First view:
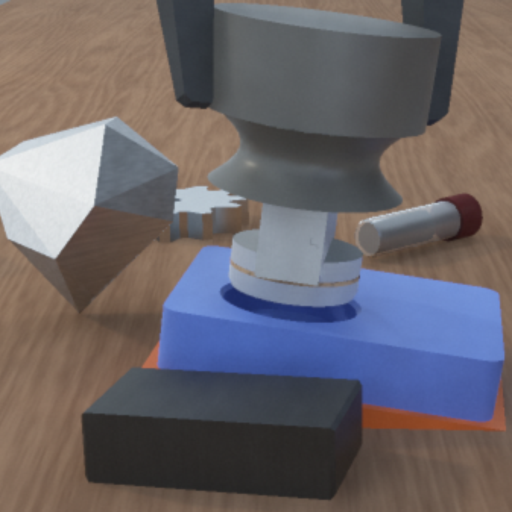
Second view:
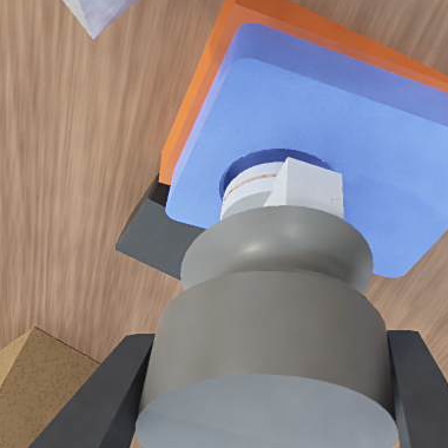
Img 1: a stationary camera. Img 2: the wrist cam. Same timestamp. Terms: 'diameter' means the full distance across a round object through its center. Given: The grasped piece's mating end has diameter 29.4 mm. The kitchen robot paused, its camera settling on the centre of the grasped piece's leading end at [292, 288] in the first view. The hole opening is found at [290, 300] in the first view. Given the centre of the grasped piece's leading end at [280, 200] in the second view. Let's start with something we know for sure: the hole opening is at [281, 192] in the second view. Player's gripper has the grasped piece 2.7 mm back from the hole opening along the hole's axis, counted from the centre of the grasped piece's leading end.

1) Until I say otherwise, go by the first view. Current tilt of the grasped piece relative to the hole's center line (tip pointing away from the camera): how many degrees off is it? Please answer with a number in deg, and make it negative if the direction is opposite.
-1

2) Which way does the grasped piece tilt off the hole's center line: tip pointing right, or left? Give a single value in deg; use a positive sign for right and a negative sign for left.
0
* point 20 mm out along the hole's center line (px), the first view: [302, 214]
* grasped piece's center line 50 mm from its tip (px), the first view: [321, 64]
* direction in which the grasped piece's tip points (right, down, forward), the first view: [-0.12, 0.93, 0.35]
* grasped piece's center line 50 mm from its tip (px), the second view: [269, 389]
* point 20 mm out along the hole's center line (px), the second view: [277, 255]
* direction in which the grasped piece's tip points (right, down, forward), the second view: [0.00, -0.64, 0.77]
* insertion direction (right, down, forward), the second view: [0.00, -0.66, 0.75]
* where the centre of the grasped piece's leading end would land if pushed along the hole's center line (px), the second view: [281, 192]
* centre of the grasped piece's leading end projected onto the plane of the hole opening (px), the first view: [290, 300]
